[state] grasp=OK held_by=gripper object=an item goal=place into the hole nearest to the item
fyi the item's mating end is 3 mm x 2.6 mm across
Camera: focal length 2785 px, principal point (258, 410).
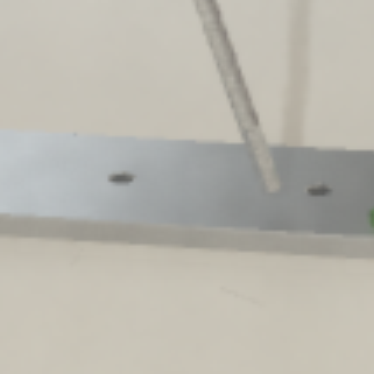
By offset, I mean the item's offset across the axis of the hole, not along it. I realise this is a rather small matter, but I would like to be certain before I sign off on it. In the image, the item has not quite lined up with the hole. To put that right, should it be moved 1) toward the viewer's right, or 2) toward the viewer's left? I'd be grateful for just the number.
1

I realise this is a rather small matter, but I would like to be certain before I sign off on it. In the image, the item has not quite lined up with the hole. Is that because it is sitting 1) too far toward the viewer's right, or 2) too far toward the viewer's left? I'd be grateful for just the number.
2

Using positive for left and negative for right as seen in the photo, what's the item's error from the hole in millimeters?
+7 mm

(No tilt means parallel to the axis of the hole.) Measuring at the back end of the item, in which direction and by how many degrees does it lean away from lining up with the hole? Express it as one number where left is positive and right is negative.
+18°

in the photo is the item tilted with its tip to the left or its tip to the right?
right

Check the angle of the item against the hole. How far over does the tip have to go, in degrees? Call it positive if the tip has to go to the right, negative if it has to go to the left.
-18°

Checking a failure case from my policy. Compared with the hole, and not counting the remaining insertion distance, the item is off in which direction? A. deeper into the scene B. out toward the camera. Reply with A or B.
B

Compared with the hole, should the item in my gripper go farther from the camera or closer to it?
It should go farther from the camera.

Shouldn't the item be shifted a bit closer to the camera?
No

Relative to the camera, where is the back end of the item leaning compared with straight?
Away from the camera

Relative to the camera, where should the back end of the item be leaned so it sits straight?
Toward the camera
